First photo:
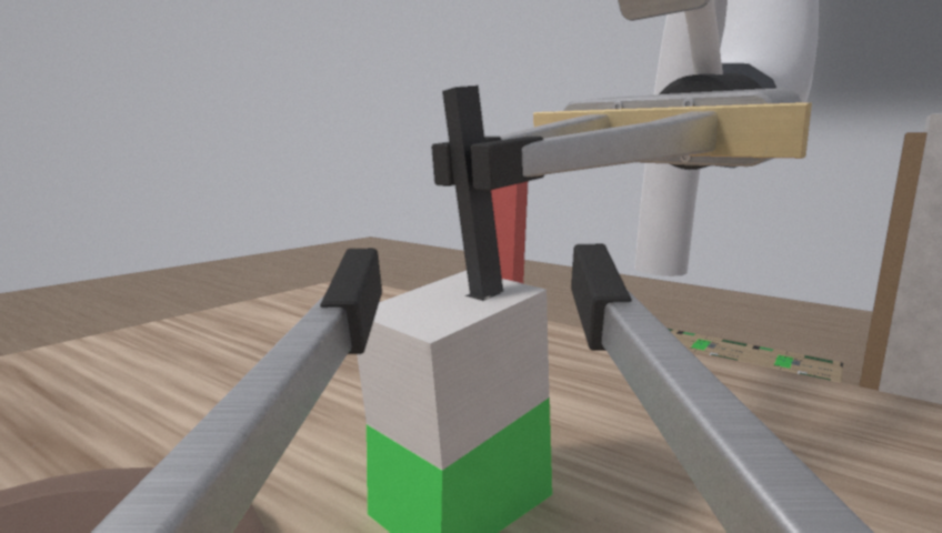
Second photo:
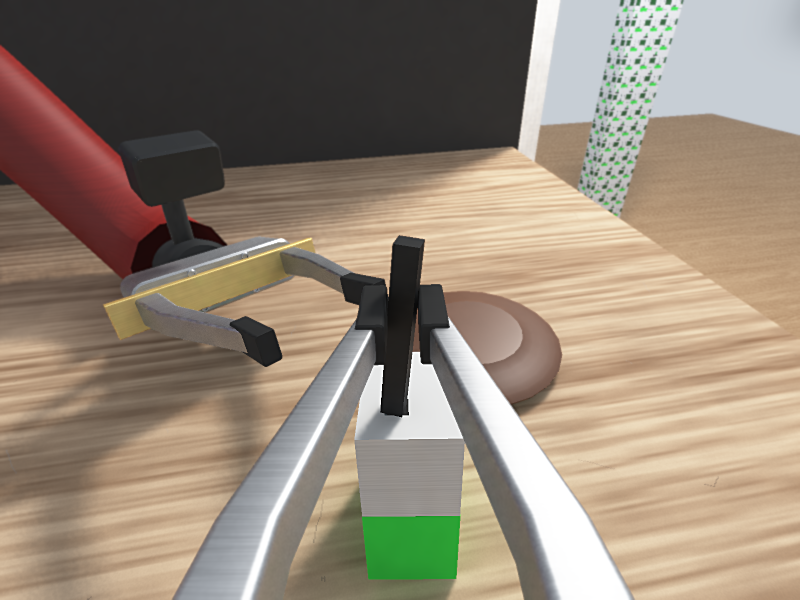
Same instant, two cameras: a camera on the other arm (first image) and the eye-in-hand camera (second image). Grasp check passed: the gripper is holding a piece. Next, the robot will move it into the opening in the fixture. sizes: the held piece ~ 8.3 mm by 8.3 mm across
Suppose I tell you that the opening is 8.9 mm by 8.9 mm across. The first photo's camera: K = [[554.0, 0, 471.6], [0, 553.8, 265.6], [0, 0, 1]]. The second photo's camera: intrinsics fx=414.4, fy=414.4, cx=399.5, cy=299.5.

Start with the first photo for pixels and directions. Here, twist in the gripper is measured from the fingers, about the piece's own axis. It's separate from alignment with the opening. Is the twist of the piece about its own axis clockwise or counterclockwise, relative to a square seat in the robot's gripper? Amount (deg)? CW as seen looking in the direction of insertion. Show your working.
Across its tip, its midline runs from (476, 296) to (496, 289)
Square in the fingers, that would run from (477, 296) to (494, 289)
So it's rolled about 13° clockwise
Answer: clockwise, 13 degrees

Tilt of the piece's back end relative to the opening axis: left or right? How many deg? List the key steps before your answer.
Tip at (486, 292)
50 mm back along its center line: (466, 139)
If it were straight, that would be at (477, 139)
The difference has a component of 10.7 px left
At about 3.24 px/mm, that's 10.7 / 3.24 = 3.3 mm
Its back end leans asin(3.3 / 50) = 4° that way, so its tip points right
Answer: left, 4 degrees

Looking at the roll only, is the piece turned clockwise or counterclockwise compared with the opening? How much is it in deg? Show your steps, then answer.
Across its tip, its midline runs from (476, 296) to (496, 289)
Matched to the opening, that would run from (477, 296) to (494, 289)
So it's rolled about 13° clockwise
Answer: clockwise, 13 degrees

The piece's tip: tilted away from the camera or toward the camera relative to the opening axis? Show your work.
If it were straight, the piece would be seen about 70° from end-on
It's seen about 75° from end-on
Its back end leans 75 - 70 = 5° away from the camera, so its tip points toward the camera
Answer: toward
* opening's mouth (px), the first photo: (482, 294)
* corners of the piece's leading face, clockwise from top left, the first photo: (469, 294), (489, 288), (503, 291), (483, 298)
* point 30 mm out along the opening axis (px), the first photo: (477, 205)
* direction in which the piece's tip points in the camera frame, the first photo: [0.13, 0.97, 0.22]
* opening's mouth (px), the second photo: (396, 407)
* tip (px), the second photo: (393, 407)
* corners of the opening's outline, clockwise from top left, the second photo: (385, 399), (408, 399), (408, 415), (384, 415)
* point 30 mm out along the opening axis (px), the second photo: (394, 339)
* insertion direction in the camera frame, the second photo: [0.03, 0.89, 0.46]
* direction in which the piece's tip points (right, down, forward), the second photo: [-0.08, 0.88, 0.47]
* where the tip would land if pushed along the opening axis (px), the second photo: (393, 408)
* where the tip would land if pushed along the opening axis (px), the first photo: (486, 294)
